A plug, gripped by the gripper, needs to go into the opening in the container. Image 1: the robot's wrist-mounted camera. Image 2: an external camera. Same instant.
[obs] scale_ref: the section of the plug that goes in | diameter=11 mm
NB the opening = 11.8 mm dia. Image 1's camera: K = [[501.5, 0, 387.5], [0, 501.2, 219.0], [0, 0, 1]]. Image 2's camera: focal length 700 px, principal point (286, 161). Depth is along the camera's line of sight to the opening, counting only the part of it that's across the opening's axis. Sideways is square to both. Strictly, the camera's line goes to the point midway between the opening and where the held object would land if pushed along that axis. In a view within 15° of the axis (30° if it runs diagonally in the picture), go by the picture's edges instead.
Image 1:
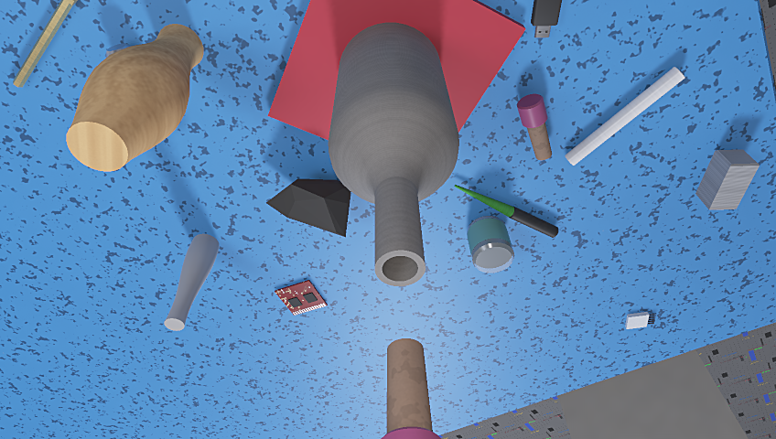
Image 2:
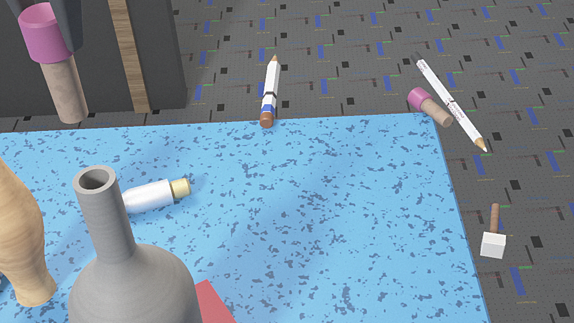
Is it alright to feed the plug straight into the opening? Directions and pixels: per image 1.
Yes. It's lined up and straight, so slide it straight in.

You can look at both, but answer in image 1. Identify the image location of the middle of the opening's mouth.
(400, 268)

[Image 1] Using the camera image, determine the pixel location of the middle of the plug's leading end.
(405, 349)

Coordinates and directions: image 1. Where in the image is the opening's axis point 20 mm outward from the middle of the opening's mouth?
(402, 316)

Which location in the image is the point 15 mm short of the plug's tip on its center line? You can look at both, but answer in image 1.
(407, 398)

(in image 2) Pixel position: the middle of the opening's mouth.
(94, 179)

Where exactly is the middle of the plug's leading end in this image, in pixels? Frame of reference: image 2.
(74, 114)

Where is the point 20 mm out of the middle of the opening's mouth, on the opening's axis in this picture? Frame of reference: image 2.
(81, 139)

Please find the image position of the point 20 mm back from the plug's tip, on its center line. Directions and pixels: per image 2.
(59, 68)

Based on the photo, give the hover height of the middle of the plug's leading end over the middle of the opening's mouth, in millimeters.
31.7

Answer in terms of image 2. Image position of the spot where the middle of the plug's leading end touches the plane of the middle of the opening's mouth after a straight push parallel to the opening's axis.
(94, 179)

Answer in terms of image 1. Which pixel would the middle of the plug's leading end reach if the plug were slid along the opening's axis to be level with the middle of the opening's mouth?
(400, 268)

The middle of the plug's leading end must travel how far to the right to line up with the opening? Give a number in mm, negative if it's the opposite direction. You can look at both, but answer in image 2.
-0.2
